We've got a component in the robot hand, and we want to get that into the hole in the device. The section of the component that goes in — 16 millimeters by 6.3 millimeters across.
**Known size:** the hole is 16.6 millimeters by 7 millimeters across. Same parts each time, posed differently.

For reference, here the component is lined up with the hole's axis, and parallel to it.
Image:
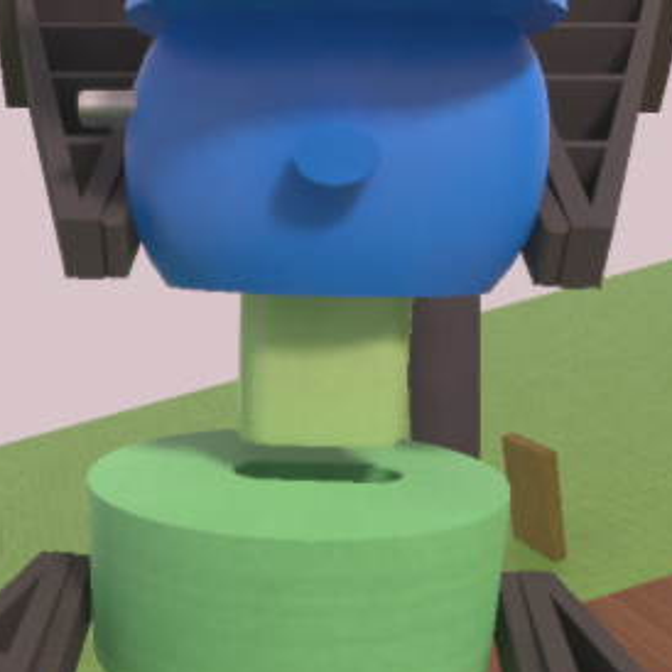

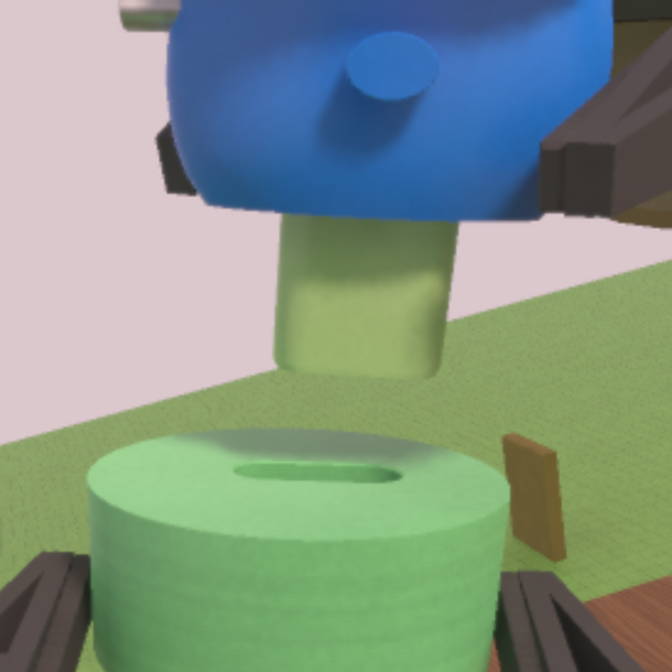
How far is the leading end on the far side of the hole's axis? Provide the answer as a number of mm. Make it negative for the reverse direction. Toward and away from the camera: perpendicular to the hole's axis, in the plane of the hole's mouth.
0.6
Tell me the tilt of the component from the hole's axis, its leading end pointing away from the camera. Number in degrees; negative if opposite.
3.5
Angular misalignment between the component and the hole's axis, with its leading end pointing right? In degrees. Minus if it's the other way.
-1.8
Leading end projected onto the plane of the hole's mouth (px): (348, 471)
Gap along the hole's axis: 10.0 mm
